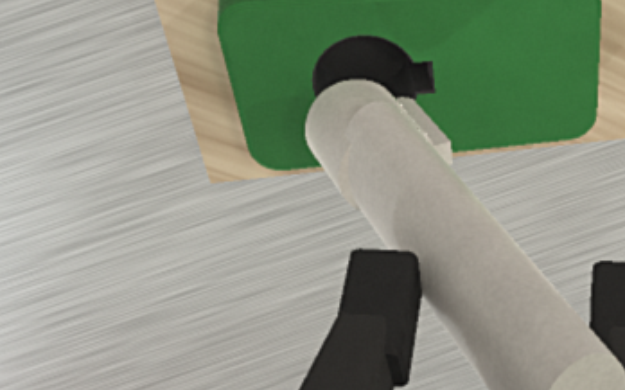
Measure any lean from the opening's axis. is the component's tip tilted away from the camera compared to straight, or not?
yes
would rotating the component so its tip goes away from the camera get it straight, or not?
no
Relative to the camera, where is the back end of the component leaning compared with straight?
Toward the camera
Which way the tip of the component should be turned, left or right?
It should be turned to the right.
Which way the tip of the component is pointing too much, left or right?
It points too much to the left.
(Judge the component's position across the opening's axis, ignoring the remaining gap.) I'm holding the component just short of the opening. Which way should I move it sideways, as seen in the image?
Right.
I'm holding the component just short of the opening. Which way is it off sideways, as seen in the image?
Left.
